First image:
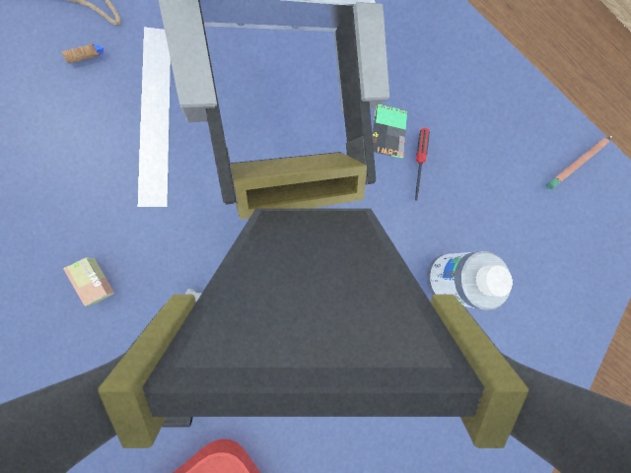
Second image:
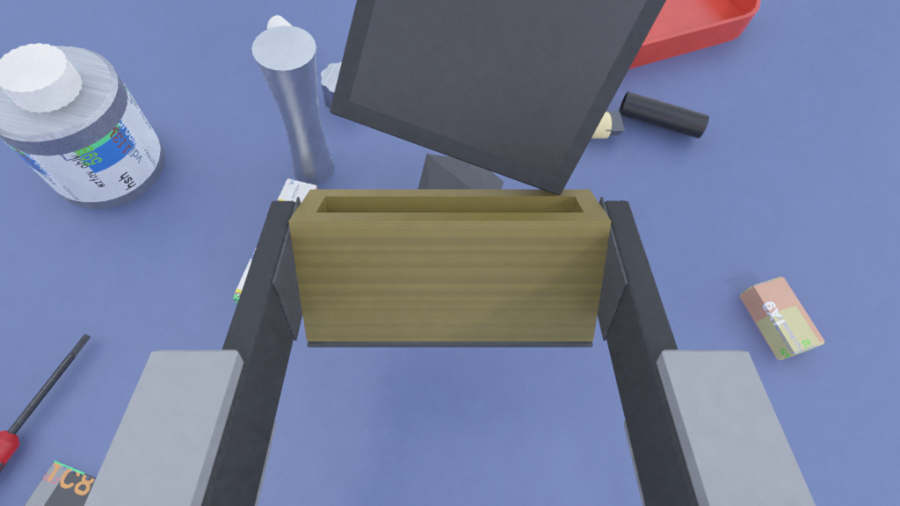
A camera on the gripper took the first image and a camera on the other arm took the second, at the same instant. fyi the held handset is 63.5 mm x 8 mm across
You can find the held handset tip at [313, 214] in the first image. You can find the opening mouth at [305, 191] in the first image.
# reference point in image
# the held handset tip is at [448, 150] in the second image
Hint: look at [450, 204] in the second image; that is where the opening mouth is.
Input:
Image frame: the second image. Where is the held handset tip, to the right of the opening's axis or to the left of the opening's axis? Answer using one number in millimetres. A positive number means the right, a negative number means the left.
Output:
0

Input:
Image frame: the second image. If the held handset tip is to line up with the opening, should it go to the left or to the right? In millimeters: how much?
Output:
0 mm

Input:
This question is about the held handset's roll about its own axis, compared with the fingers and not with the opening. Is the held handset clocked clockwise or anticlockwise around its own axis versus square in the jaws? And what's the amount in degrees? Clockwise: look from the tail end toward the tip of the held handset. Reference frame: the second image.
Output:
0°

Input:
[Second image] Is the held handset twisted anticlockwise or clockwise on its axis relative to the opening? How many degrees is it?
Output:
clockwise, 2°

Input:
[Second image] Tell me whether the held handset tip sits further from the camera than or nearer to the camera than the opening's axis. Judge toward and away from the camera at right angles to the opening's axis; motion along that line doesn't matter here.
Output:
further

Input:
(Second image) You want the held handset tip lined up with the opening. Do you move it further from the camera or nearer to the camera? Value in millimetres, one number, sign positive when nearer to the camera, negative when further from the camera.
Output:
10

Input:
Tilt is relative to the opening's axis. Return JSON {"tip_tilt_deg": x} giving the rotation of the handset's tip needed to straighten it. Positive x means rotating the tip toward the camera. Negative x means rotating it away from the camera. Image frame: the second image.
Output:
{"tip_tilt_deg": 8}

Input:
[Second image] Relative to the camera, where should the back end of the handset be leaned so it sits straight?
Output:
Away from the camera

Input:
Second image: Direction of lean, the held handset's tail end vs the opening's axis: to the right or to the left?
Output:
right
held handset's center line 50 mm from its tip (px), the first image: [313, 256]
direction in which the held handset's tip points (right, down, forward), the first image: [0.00, -0.39, 0.92]
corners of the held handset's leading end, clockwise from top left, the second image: [338, 105], [554, 184], [556, 195], [332, 113]
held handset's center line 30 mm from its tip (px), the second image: [492, 39]
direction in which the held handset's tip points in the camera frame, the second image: [-0.34, 0.77, 0.53]
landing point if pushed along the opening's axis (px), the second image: [448, 191]
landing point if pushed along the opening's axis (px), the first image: [306, 206]

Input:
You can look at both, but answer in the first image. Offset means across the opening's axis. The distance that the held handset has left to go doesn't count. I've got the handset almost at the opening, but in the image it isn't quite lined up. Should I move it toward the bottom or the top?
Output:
top
